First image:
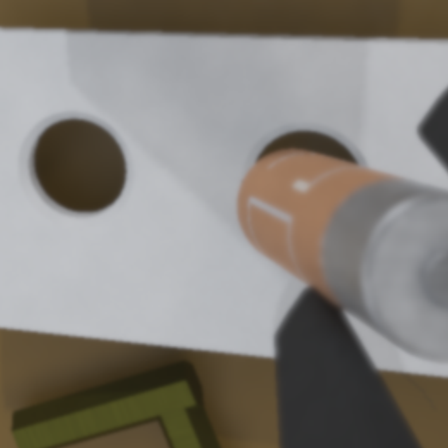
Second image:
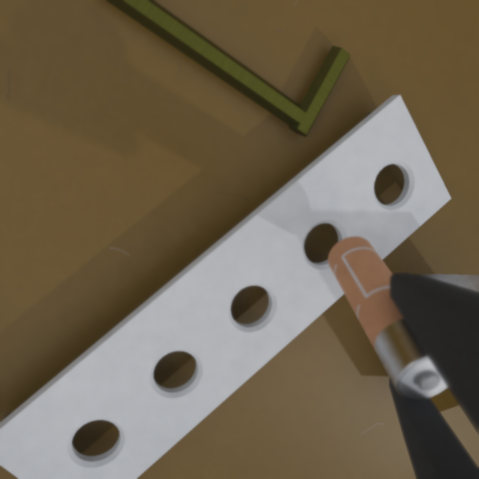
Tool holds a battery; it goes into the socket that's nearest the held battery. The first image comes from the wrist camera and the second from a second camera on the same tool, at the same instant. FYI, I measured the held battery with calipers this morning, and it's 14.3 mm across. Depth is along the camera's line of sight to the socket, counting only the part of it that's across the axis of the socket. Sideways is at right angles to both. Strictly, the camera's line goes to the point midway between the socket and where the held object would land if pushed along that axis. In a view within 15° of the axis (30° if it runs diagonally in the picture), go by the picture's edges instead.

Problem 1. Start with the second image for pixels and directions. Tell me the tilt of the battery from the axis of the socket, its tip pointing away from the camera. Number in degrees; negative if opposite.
+1.2

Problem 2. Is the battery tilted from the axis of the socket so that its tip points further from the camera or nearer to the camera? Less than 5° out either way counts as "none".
none

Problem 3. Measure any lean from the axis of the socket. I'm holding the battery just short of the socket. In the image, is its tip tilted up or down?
Up

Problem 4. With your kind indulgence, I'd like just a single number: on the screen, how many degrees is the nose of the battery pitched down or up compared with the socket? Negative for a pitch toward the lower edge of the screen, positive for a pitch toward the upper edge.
+20.7°

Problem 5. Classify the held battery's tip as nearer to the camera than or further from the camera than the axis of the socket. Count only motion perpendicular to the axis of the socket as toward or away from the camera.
further

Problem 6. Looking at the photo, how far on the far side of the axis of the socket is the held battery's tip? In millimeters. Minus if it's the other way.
+1
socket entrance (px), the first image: [306, 185]
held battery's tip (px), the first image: [292, 206]
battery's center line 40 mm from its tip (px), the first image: [406, 258]
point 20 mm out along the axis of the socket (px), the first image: [295, 225]
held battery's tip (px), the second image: [349, 255]
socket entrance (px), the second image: [325, 245]
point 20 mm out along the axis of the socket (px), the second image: [359, 261]
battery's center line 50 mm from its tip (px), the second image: [427, 379]
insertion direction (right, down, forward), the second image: [-0.34, -0.23, 0.91]
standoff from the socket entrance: 13 mm
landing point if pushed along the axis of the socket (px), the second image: [327, 244]
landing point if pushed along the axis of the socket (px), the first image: [300, 181]
